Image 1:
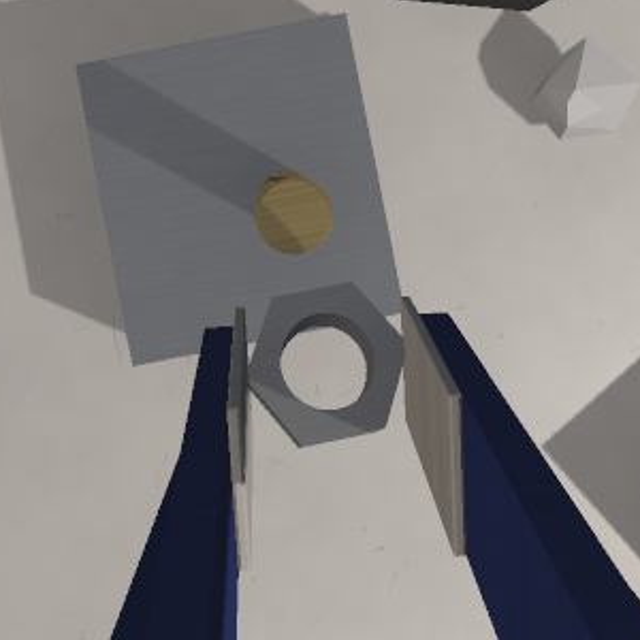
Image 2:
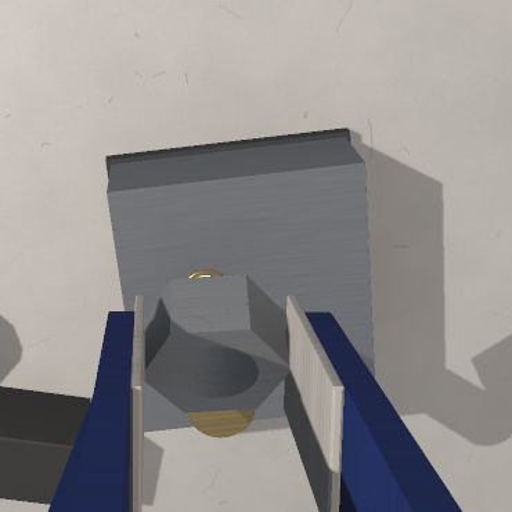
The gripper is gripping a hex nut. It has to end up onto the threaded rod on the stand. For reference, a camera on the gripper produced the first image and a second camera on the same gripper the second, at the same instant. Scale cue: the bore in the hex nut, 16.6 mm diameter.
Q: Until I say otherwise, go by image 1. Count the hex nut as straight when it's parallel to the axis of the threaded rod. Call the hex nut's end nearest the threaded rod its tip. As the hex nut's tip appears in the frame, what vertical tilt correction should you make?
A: Tip tilted up
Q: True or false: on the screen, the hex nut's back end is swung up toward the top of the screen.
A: True
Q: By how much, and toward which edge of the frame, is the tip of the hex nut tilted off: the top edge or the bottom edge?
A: 21° toward the bottom edge
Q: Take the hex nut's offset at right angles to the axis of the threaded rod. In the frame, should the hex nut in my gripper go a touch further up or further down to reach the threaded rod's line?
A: up
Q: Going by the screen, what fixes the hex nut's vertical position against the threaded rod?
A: Bring it higher
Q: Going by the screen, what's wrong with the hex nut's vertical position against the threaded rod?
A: It's low
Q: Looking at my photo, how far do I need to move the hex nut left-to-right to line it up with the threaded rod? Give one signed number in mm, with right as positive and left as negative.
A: -5.1 mm
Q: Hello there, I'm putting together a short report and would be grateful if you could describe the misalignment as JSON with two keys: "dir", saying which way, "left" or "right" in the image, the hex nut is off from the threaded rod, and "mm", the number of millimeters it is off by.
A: {"dir": "right", "mm": 5.1}
